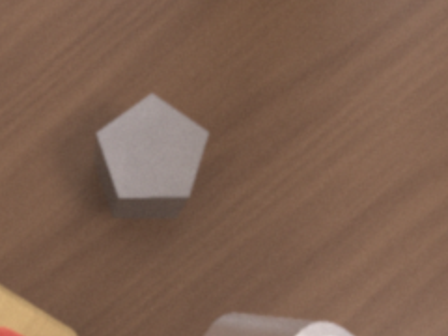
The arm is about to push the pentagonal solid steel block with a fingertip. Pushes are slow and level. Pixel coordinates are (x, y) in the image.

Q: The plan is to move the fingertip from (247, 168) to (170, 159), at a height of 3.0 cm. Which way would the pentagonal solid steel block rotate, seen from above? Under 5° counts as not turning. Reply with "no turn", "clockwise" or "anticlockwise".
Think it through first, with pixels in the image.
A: In the image, it goes mostly left.
The center of mass is at (148, 163). Projected to the push's height, it's at (150, 156).
The push's line passes through the center of mass.
Pushing left, through the center of mass, slides it with almost no turn.
Answer: no turn
